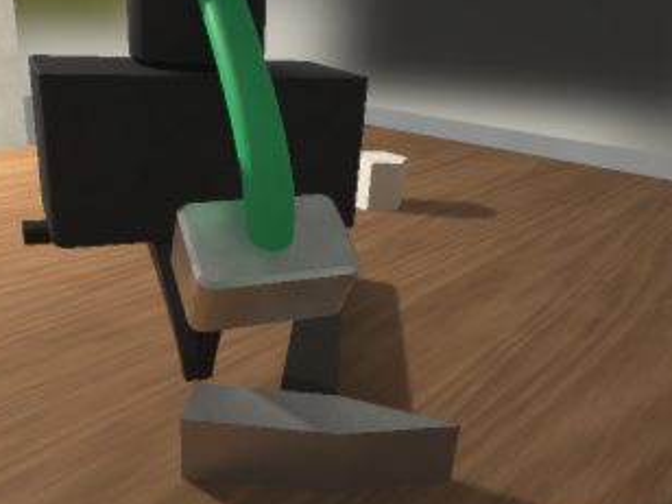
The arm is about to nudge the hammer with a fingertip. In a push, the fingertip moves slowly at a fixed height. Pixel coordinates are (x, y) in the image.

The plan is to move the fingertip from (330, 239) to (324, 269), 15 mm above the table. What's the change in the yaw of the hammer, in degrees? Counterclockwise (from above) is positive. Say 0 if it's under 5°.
0
